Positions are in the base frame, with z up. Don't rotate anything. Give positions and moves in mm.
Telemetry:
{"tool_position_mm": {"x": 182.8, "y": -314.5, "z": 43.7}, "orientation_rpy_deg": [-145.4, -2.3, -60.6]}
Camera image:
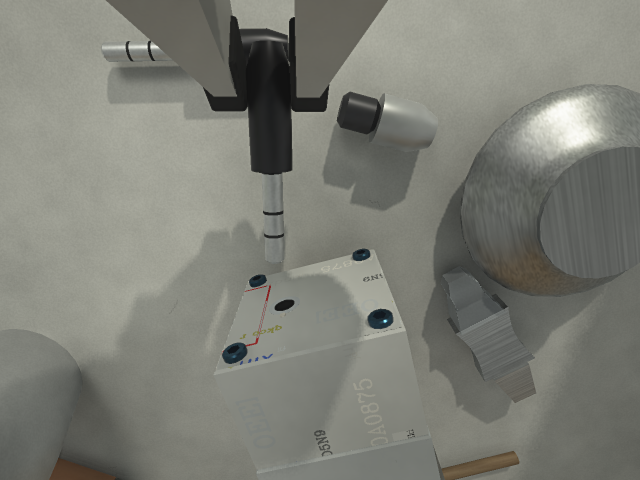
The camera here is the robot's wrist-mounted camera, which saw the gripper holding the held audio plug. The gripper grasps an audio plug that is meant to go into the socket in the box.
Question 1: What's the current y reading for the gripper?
-314.5
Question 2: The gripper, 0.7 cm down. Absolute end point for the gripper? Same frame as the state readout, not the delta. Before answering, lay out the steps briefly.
Now at {"x": 182.8, "y": -314.5, "z": 43.7}
Move by {"x": 0.0, "y": 0.0, "z": -7.0}
x: 182.8 + 0.0 = 182.8
y: -314.5 + 0.0 = -314.5
z: 43.7 - 7.0 = 36.7
Answer: {"x": 182.8, "y": -314.5, "z": 36.7}
